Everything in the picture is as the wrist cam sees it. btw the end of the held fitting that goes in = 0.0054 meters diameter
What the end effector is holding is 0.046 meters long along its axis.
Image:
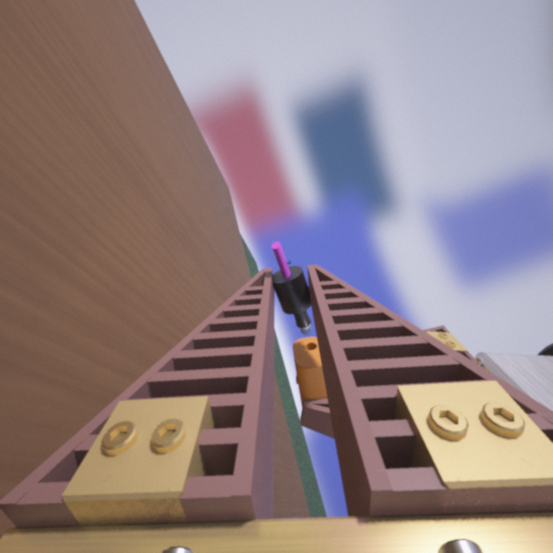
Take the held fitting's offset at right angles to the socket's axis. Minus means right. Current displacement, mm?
1.1 mm
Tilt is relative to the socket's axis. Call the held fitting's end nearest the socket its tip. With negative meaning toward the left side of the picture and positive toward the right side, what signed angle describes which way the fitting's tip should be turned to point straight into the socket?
-10.1°
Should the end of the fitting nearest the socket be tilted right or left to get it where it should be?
left
